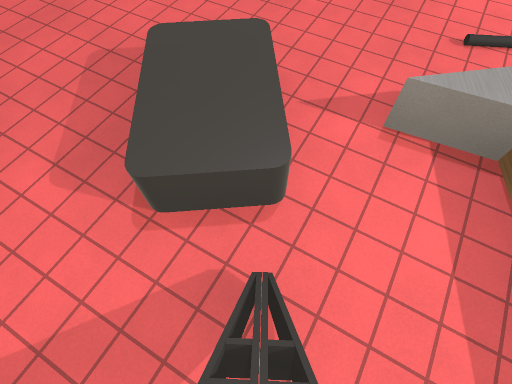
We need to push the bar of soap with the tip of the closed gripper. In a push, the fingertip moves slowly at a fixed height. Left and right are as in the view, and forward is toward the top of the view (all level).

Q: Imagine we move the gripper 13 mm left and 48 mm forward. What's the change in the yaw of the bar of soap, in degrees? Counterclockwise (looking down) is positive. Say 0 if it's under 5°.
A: 0

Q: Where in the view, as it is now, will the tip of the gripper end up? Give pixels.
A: (228, 164)

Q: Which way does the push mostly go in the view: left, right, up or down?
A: up
